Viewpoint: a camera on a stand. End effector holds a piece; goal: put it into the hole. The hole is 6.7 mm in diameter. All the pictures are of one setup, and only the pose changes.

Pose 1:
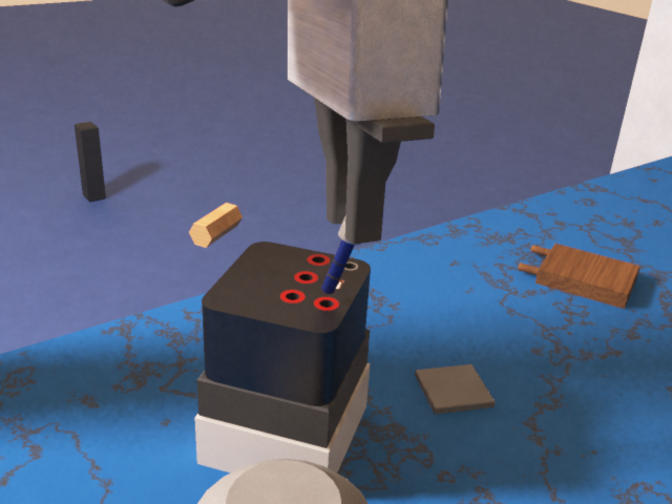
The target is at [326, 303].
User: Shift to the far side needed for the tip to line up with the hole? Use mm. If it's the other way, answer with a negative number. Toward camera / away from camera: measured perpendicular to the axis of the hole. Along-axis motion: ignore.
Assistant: -1.9

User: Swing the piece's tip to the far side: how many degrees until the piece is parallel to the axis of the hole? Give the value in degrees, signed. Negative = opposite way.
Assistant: 0

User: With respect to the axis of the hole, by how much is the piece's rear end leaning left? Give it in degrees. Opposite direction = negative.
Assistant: -18
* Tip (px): [327, 291]

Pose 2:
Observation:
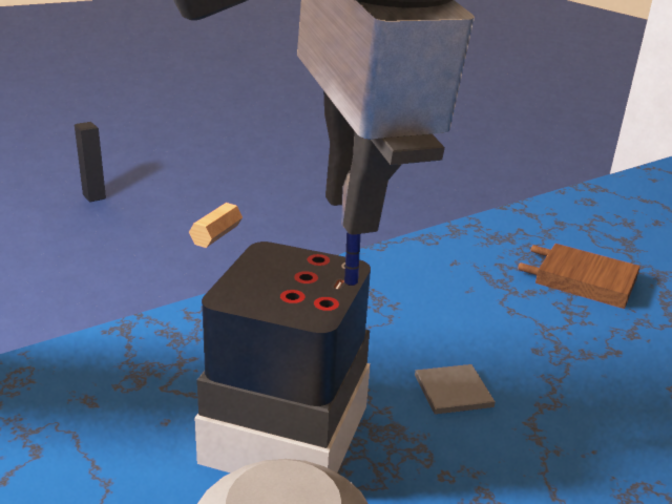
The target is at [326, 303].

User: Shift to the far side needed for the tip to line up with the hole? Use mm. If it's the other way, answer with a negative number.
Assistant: -4.1

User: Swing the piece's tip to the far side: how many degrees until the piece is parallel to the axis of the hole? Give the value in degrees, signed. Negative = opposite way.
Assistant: 2

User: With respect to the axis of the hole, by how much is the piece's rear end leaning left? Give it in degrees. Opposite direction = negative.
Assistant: 1
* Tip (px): [351, 283]

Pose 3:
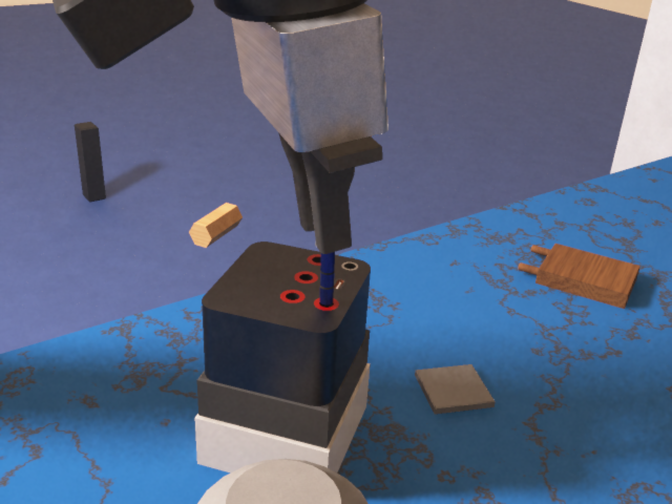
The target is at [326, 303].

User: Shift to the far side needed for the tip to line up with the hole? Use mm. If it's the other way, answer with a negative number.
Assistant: 0.0

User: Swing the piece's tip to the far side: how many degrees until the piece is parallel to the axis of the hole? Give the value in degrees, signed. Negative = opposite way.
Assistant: 2

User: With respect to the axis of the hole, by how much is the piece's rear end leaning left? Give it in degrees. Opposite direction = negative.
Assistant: 1
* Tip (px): [326, 303]
